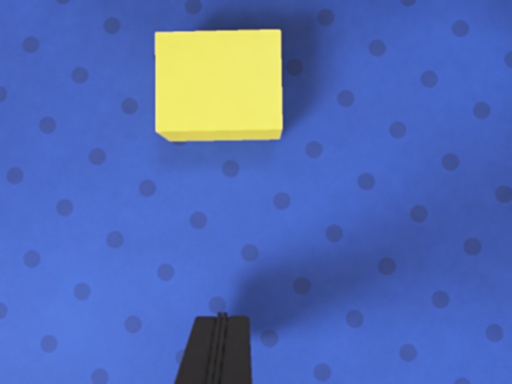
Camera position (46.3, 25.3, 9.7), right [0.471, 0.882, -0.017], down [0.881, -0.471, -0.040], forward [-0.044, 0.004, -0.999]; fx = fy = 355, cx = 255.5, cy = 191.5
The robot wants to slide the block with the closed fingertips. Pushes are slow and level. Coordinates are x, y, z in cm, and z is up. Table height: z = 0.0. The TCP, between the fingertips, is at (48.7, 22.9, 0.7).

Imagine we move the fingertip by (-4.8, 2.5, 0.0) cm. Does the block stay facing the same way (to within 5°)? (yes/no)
yes

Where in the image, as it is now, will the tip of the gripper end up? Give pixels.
(221, 122)

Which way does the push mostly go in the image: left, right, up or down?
up

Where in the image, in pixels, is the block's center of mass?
(221, 89)

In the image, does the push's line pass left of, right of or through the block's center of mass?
Through it

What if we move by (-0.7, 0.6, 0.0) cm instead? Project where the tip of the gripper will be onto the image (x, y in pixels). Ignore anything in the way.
(234, 297)

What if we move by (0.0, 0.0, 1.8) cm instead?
(214, 365)

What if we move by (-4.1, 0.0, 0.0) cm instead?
(150, 191)
